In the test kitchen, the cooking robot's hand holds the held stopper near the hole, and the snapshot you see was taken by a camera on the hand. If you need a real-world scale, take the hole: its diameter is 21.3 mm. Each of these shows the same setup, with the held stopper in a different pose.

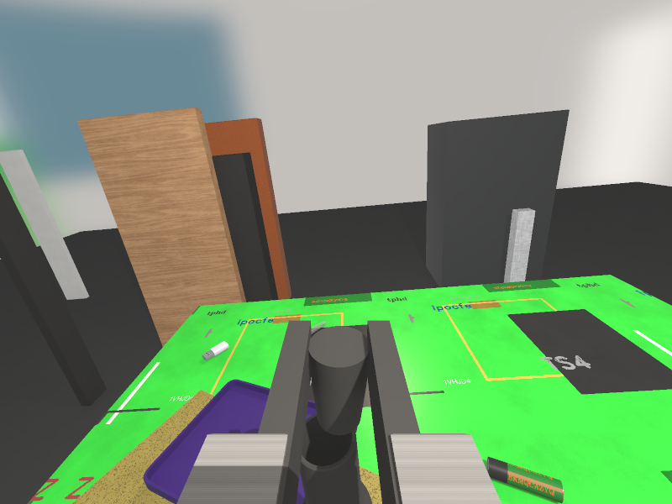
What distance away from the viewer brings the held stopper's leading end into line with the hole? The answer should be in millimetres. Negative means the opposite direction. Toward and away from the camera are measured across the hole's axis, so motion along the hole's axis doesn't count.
-2.8
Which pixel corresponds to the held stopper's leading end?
(339, 414)
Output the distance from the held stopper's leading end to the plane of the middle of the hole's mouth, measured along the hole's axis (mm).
7.4

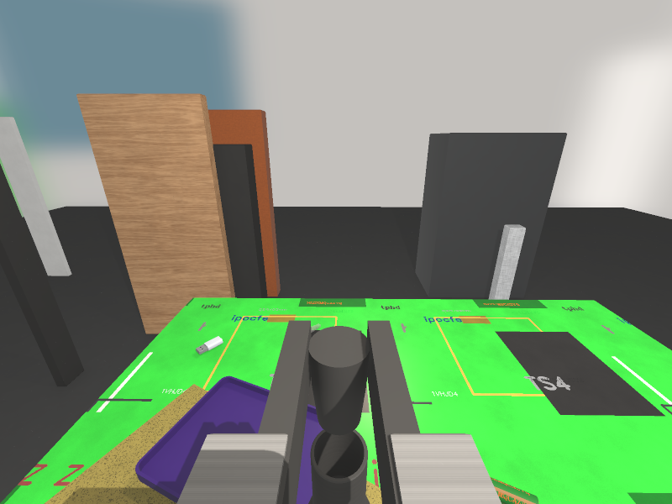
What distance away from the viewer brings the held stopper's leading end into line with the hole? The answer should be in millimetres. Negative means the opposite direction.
0.0
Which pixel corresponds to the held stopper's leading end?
(339, 414)
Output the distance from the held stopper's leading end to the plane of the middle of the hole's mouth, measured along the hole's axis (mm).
21.3

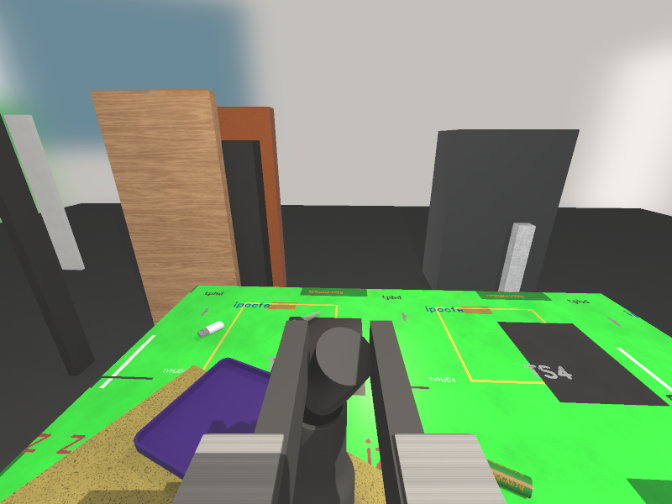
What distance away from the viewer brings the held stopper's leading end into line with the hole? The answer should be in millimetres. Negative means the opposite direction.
-1.3
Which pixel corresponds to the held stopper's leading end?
(321, 393)
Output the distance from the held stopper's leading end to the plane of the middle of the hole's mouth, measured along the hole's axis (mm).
3.9

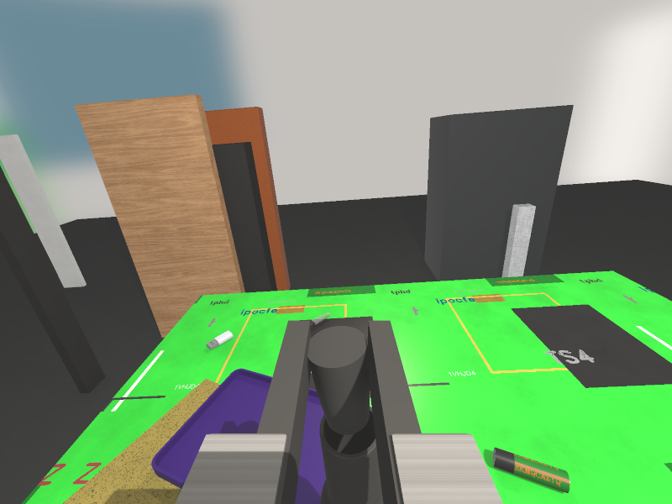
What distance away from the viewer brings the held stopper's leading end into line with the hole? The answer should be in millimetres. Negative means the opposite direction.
-3.0
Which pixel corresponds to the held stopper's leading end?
(347, 413)
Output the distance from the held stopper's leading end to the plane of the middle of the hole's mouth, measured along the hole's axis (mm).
3.1

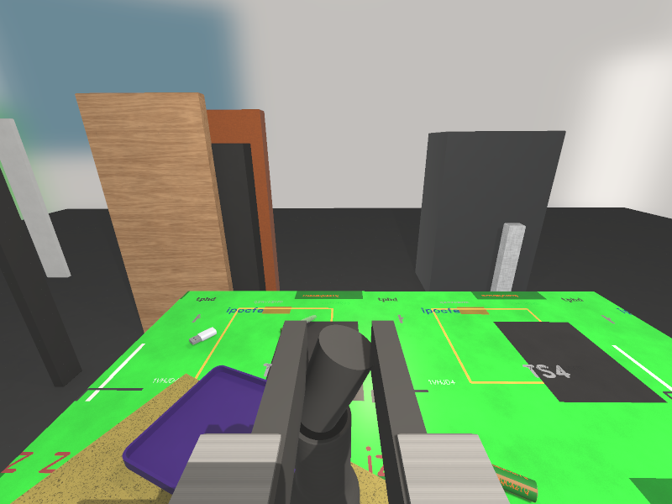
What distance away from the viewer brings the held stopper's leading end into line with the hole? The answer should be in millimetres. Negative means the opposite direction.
0.9
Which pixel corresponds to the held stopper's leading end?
(317, 410)
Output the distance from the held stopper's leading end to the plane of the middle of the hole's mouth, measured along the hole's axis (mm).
3.2

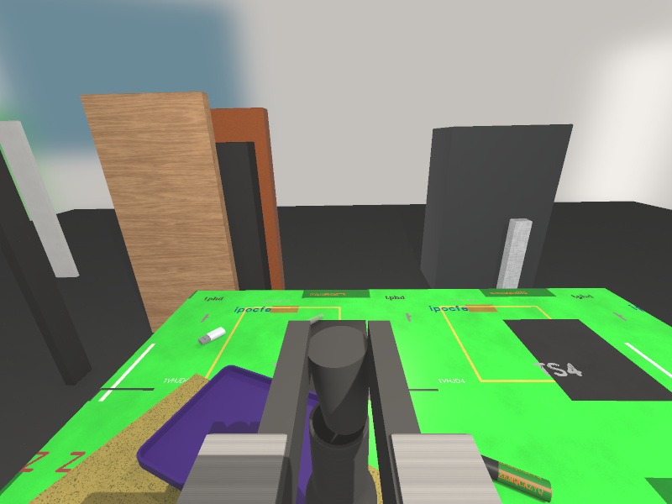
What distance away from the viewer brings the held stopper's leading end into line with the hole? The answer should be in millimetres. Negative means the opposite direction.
-0.1
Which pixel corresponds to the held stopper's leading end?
(345, 413)
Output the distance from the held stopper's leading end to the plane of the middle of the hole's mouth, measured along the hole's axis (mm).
2.6

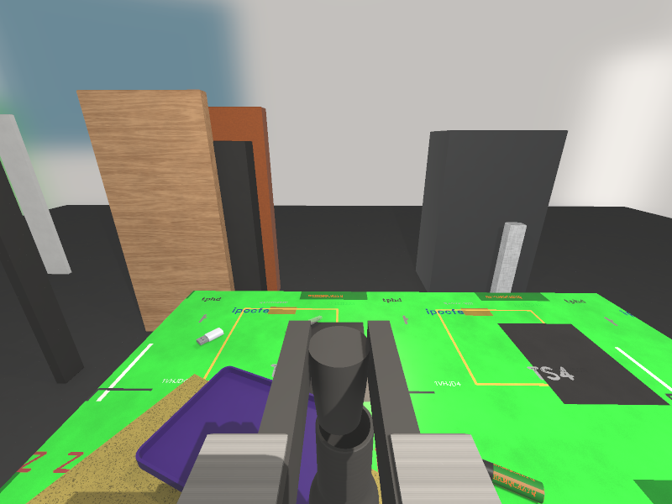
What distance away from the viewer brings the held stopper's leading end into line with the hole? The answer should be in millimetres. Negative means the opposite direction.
2.2
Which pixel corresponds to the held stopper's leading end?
(339, 414)
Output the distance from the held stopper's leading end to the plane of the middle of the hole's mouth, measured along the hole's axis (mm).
7.6

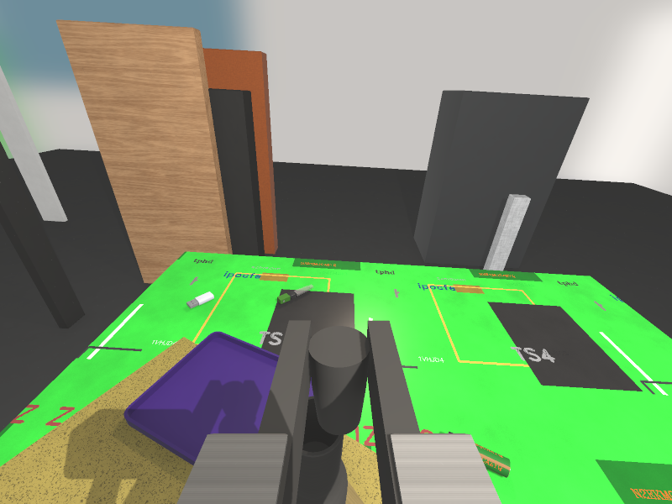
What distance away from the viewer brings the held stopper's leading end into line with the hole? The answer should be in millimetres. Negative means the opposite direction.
-0.5
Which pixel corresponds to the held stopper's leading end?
(339, 414)
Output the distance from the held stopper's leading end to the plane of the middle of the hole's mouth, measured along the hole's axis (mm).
5.9
